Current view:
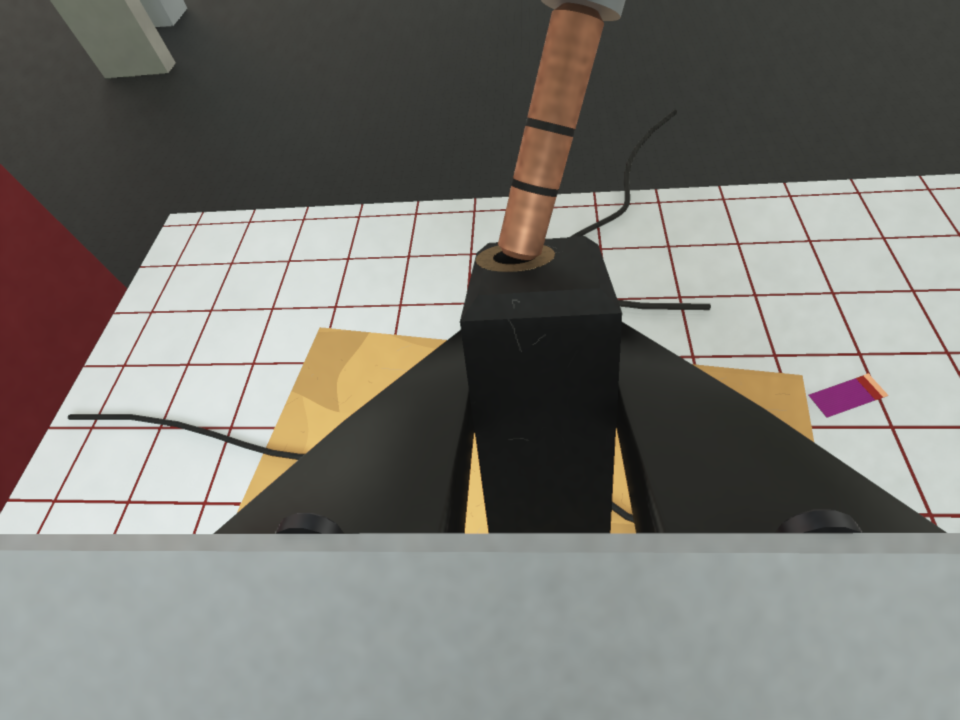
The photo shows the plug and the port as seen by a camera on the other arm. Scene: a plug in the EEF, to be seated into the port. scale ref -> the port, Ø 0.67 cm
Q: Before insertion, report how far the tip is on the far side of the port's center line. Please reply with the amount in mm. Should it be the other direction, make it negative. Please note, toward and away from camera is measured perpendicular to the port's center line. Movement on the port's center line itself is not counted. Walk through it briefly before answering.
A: Tip at x=517, y=254, port at x=514, y=256
Gap along the axis ≈ 1.4 mm
Pushed straight in, it lands at x=518, y=263
Its miss has a component of 7.7 px closer to the camera
Scale that way ≈ 2.45 px/mm
Offset = 7.7 / 2.45 = 3.1 mm
Final answer: -3.1
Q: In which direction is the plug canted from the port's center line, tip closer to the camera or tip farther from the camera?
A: closer
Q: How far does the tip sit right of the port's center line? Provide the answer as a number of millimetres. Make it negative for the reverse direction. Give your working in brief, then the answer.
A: Tip at x=517, y=254, port at x=514, y=256
Gap along the axis ≈ 1.4 mm
Pushed straight in, it lands at x=518, y=263
Its miss has a component of 3.0 px right
Scale that way ≈ 6.81 px/mm
Offset = 3.0 / 6.81 = 0.4 mm
Final answer: 0.4
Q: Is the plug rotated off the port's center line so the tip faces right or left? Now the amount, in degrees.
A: left, 18°
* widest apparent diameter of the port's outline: 44 px
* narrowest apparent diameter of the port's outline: 16 px
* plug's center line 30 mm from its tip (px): x=580, y=8
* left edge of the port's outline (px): x=492, y=258
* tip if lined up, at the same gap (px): x=514, y=247
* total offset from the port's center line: 3.2 mm
